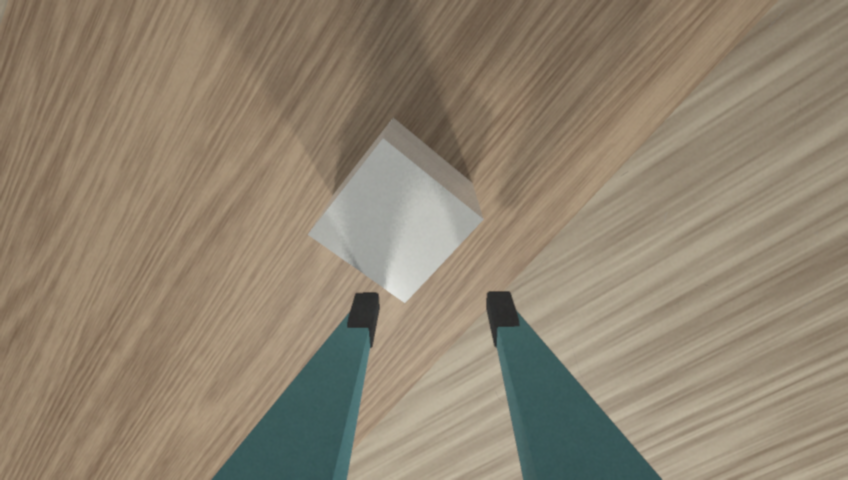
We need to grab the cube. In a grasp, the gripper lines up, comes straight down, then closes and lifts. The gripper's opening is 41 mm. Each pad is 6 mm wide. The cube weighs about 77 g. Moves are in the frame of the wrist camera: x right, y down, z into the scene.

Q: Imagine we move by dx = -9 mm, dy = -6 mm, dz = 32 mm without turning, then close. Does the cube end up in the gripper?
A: No.

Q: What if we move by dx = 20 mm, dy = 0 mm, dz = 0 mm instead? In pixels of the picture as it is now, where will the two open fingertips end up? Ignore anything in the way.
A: (430, 301) and (537, 300)

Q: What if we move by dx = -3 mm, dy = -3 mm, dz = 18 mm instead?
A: (377, 287) and (473, 286)
